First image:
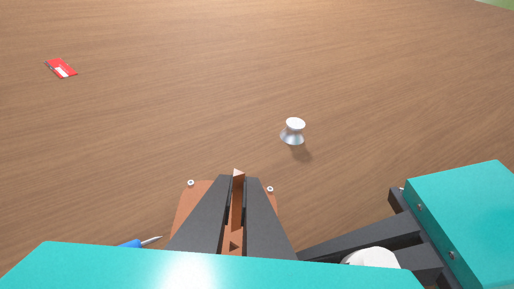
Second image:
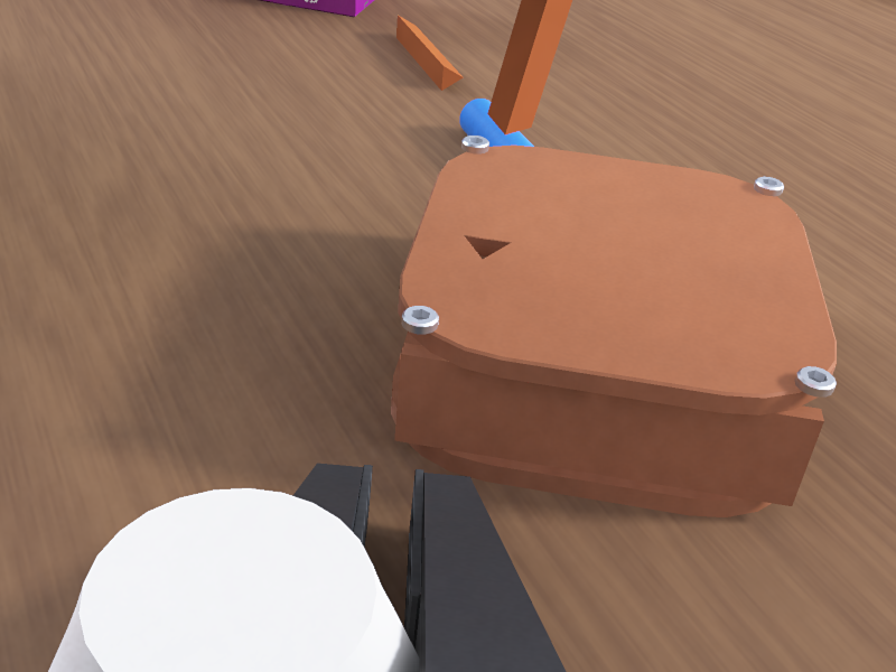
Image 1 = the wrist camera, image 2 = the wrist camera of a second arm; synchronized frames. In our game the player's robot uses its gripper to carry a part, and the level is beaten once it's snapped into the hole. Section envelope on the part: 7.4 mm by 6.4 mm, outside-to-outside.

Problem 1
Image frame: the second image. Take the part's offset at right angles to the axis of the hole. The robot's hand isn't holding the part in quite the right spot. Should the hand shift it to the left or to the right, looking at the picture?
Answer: It should shift it to the left.

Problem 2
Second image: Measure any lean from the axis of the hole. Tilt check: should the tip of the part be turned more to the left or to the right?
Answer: right

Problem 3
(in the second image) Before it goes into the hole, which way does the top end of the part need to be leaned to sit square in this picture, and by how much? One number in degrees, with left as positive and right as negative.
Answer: 10°

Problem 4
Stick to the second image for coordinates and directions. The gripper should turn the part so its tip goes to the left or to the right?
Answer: So the tip goes to the right.
